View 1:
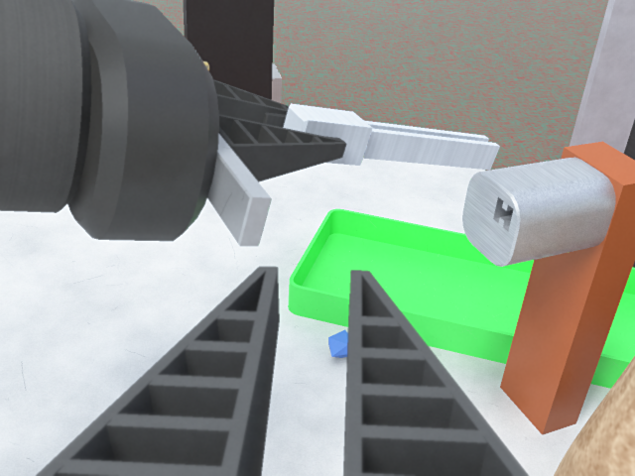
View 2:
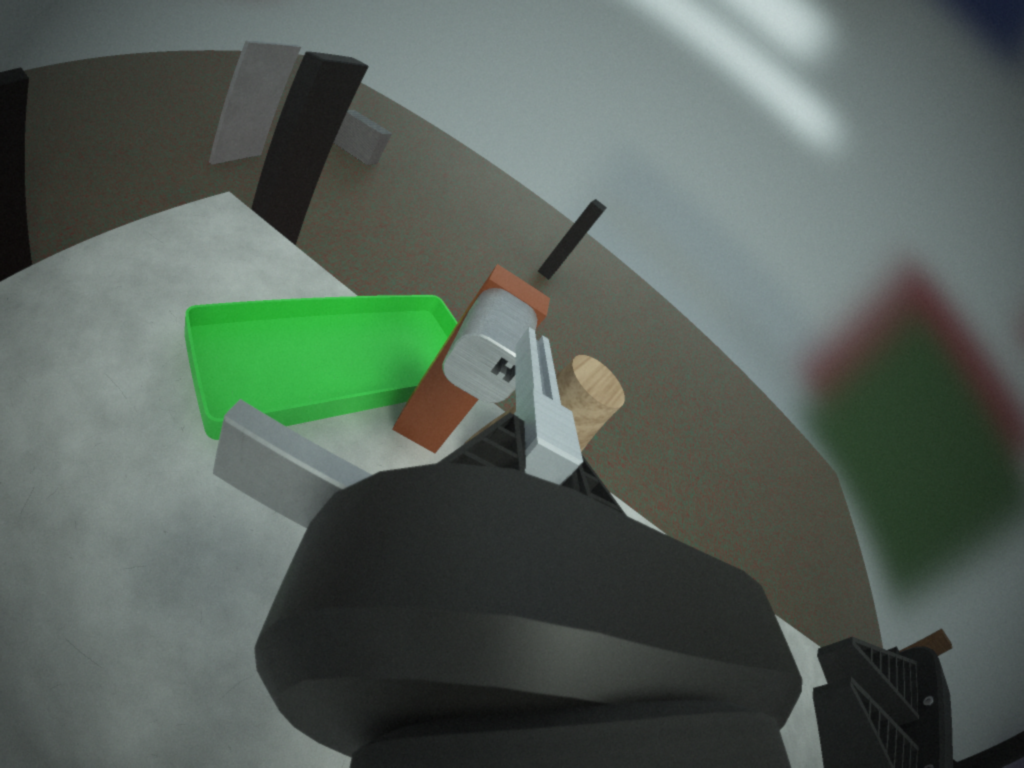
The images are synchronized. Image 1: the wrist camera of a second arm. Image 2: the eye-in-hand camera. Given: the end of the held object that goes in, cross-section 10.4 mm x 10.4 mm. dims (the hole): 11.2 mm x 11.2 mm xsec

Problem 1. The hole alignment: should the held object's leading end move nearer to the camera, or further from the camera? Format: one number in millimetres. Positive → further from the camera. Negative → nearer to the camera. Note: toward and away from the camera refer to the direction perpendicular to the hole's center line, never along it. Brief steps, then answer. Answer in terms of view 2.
View 2: tip at [531, 342], hole at [505, 370]
View 1: tip at [487, 152], hole at [503, 214]
Let g be the gap along the axis, d the offset away from view 2's camera, and s the offset to the right in view 2
s ≈ 8.6 mm
In view 2 it looks -15.1 mm out along the axis: 0.6 g + 0.8 d - 0.03 s = -15.1
In view 1 it looks -25.5 mm across the axis (down is positive): 0.97 d + 0.26 s = -25.5
Solving: g = 13.4 mm, d = -28.6 mm
Final answer: +28.6

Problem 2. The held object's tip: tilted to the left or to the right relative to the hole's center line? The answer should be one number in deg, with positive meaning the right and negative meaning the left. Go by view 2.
-6

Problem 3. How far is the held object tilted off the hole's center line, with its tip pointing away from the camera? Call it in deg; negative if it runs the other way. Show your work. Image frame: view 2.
Tip at [531, 342]
50 mm back along its center line: [537, 397]
If it were straight, that would be at [514, 417]
The difference has a component of 23.0 px nearer to the camera
At about 2.22 px/mm, that's 23.0 / 2.22 = 10.4 mm
Its rear end leans asin(10.4 / 50) = 12° that way, so its tip points further from the camera
Final answer: +12

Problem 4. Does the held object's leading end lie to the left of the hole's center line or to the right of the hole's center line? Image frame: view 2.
Right

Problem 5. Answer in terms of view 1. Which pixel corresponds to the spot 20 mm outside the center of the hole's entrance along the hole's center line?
[463, 221]

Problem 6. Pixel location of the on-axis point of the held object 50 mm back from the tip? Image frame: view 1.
[385, 141]

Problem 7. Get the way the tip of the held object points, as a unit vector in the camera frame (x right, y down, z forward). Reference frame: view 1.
[0.86, 0.01, 0.51]

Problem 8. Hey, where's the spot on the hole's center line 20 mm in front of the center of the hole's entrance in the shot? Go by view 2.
[497, 395]

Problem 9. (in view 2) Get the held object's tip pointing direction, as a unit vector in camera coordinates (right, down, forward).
[0.00, -0.46, 0.89]

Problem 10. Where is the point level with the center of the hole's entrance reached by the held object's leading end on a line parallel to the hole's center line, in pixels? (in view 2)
[535, 326]

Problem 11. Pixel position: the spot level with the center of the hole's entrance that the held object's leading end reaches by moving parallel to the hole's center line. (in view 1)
[514, 148]
